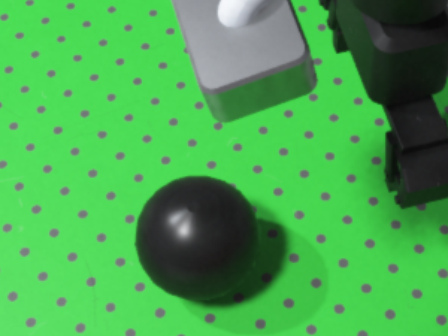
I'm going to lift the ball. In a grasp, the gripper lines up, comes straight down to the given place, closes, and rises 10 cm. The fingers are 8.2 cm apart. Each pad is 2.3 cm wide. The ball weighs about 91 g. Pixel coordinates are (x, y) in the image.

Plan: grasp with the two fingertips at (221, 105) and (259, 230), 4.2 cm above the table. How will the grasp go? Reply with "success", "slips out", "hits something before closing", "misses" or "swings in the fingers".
hits something before closing
